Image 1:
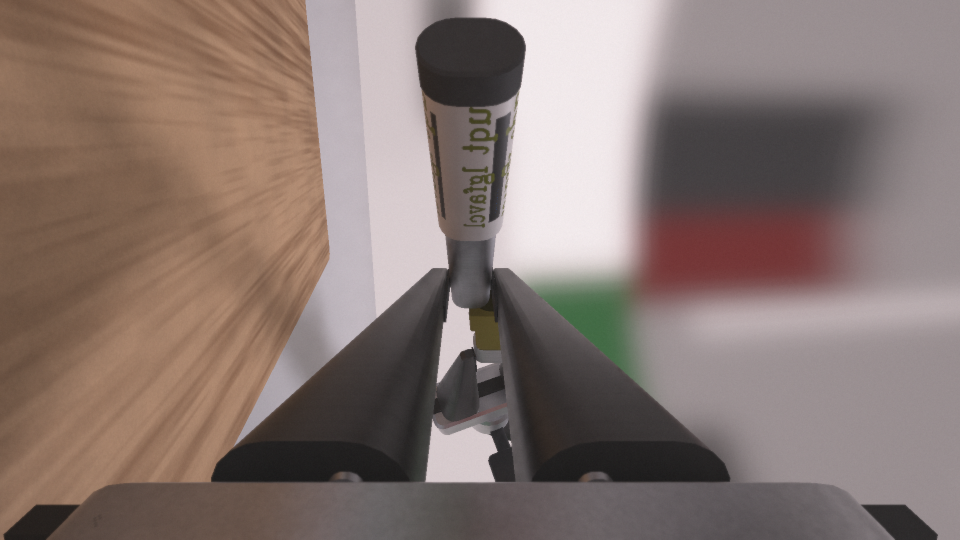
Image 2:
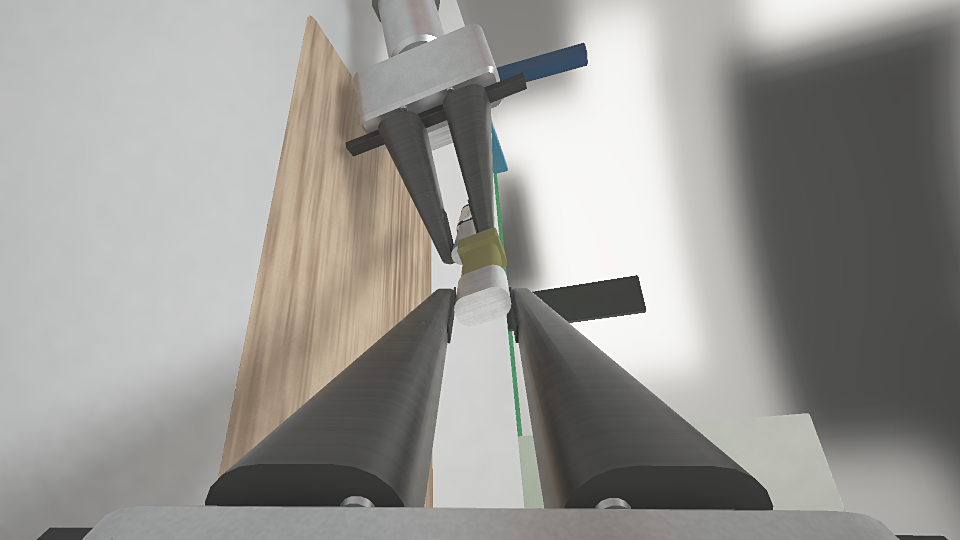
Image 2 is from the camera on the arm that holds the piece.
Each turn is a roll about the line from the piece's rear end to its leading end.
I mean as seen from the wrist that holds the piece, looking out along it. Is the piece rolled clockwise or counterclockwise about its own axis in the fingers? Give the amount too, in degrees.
20° counterclockwise

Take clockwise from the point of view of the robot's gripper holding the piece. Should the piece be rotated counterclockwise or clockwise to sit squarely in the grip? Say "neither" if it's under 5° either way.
Clockwise

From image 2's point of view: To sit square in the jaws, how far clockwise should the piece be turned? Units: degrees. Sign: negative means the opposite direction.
20

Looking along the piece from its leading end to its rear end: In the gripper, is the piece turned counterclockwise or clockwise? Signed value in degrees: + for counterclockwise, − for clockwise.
-20
